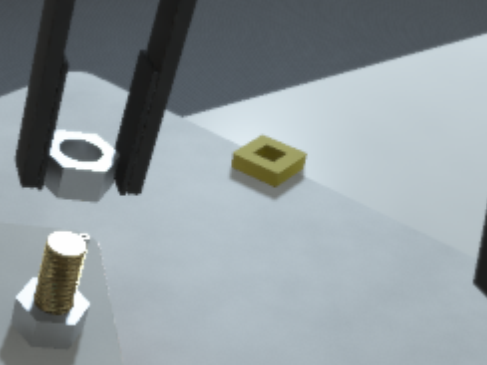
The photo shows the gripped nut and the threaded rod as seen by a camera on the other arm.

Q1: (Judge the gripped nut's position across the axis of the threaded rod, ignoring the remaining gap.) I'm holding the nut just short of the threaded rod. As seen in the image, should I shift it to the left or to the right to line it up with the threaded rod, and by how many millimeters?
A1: To the right, 2.2 mm

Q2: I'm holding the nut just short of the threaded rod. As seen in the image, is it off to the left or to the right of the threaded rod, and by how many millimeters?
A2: To the left, 2.2 mm

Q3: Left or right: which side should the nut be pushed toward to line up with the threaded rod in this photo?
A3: right

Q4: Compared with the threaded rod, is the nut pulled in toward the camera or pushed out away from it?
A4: Pushed out

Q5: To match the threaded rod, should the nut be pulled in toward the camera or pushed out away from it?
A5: Pulled in

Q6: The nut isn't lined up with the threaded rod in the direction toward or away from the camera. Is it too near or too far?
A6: Too far
